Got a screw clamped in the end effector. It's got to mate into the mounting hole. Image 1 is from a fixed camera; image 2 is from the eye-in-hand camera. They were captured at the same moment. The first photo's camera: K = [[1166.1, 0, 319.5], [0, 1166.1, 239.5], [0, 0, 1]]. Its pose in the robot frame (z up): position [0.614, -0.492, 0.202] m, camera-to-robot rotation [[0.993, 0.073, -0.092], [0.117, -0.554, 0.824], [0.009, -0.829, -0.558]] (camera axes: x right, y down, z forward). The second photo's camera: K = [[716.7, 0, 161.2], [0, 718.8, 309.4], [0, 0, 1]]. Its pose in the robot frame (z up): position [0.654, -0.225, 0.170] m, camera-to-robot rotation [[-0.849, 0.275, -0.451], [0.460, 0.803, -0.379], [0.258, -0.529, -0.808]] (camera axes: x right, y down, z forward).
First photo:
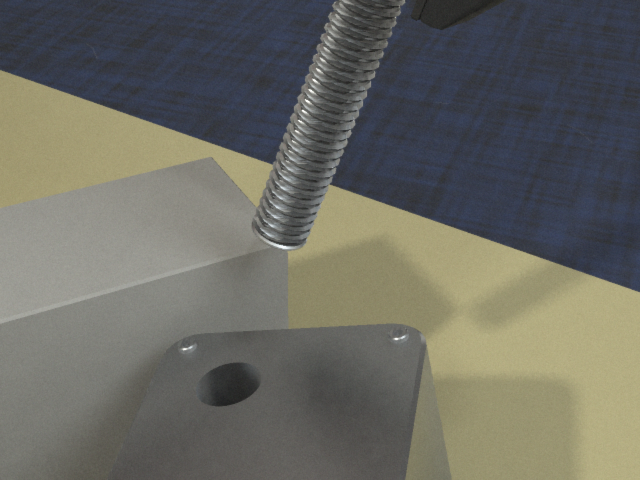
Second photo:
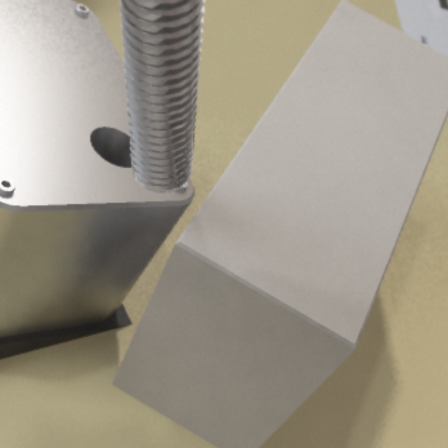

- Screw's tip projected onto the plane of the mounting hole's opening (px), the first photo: (296, 307)
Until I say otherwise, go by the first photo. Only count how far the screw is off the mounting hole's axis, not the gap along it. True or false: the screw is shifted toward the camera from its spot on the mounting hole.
False
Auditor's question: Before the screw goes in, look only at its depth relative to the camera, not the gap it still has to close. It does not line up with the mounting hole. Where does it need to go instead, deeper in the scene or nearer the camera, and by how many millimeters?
Nearer the camera, 19 mm
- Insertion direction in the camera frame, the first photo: [0.19, 0.83, 0.52]
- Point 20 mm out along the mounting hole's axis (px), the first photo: (203, 300)
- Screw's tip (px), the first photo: (278, 234)
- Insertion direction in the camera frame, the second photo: [-0.43, 0.57, 0.70]
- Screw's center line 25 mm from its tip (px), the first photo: (319, 129)
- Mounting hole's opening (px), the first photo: (228, 383)
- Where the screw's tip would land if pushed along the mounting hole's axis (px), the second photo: (124, 229)
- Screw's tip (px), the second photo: (162, 168)
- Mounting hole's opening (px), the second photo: (116, 147)
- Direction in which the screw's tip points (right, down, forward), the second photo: [0.00, 0.37, 0.93]
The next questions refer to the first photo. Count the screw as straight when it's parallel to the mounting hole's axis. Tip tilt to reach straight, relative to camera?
8° toward the camera.
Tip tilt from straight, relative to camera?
8° away from the camera.
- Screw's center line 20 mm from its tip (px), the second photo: (162, 101)
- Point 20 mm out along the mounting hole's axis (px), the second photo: (152, 78)
